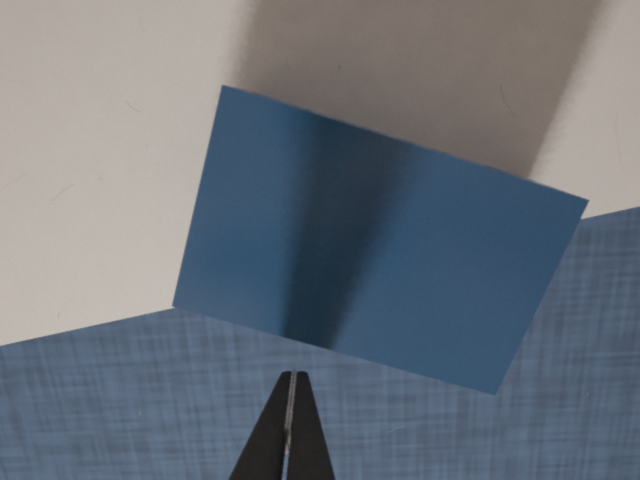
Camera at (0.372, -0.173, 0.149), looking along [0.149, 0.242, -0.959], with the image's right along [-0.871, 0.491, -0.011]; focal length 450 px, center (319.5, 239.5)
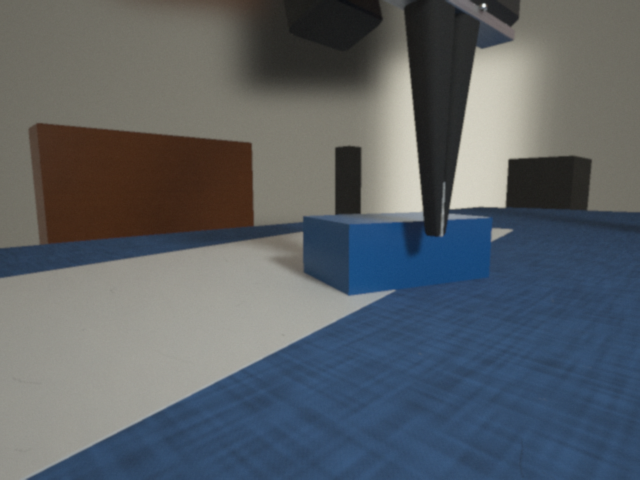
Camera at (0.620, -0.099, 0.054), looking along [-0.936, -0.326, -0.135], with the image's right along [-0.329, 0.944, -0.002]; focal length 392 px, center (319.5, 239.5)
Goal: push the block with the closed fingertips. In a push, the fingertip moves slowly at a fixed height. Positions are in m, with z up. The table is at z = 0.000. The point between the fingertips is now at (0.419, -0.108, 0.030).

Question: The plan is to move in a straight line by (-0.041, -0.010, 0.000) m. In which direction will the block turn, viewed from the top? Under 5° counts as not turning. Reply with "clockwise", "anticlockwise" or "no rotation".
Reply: anticlockwise
